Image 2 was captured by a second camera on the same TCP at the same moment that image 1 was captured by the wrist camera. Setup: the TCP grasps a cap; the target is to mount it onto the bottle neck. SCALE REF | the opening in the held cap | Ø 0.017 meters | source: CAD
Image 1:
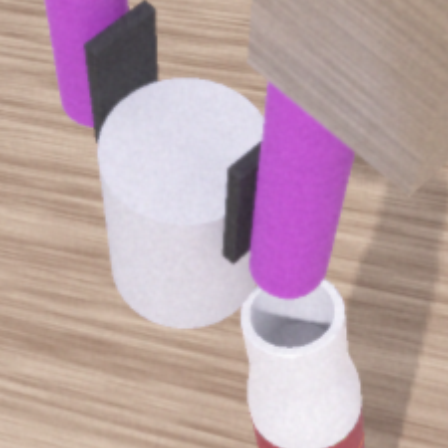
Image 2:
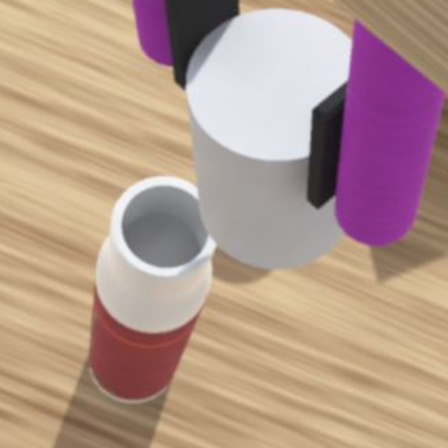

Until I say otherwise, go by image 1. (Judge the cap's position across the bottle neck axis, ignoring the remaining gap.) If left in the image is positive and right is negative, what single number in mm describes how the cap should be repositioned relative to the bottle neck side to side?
-14 mm

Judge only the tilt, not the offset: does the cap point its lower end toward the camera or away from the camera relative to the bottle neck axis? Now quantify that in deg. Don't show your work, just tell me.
away, 10°

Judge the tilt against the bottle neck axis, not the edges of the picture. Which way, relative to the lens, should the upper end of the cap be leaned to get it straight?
Away from the lens

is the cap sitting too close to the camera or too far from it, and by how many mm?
too far from the camera, 2 mm

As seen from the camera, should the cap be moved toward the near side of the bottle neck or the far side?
near

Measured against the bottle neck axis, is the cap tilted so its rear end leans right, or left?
right

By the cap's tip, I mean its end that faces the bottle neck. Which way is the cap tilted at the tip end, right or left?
Left
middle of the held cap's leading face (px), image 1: [185, 262]
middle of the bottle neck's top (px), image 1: [291, 312]
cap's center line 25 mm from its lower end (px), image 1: [185, 165]
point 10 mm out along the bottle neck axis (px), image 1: [286, 273]
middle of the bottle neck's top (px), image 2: [165, 226]
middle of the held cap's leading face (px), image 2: [275, 201]
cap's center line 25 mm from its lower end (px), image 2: [277, 99]
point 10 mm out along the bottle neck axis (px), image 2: [171, 203]
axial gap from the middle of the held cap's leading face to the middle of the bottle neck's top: 14 mm
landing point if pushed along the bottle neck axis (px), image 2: [260, 233]
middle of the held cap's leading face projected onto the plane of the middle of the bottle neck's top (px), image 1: [200, 318]

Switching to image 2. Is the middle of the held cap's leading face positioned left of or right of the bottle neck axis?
right

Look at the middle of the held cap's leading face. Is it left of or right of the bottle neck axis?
right
